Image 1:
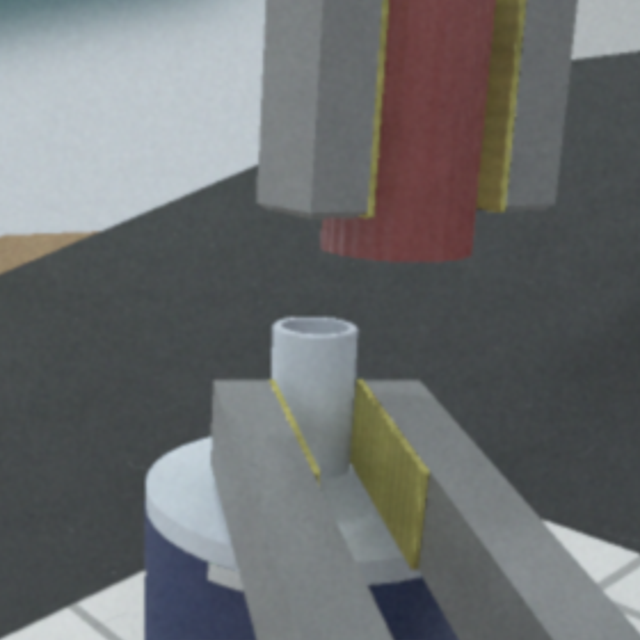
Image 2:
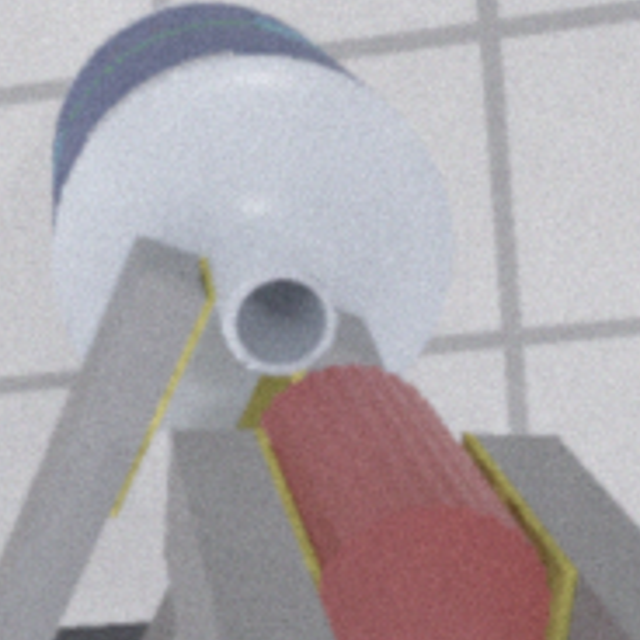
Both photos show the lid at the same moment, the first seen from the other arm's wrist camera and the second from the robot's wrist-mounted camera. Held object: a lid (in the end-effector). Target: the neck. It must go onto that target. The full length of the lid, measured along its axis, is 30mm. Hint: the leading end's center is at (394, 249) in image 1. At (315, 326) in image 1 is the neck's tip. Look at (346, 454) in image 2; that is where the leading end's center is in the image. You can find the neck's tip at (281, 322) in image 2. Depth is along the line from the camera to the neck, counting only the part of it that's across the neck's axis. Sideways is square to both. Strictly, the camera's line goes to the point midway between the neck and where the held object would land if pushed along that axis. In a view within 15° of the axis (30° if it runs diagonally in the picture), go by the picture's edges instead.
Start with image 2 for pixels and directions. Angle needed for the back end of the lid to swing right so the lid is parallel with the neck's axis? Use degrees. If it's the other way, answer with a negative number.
-1
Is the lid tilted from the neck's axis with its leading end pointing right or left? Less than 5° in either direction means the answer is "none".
none
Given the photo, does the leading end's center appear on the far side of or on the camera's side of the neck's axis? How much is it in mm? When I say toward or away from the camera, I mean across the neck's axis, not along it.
far side, 10.0 mm
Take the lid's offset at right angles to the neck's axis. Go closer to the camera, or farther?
Closer.
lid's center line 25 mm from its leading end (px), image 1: (411, 32)
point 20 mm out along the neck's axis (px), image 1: (322, 169)
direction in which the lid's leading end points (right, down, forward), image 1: [-0.01, 0.97, 0.23]
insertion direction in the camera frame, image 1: [0.01, 0.97, 0.24]
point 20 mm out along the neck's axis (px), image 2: (315, 396)
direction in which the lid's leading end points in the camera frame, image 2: [-0.01, -0.32, 0.95]
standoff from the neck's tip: 11.0 mm
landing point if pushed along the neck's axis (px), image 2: (325, 410)
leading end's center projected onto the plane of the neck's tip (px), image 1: (388, 338)
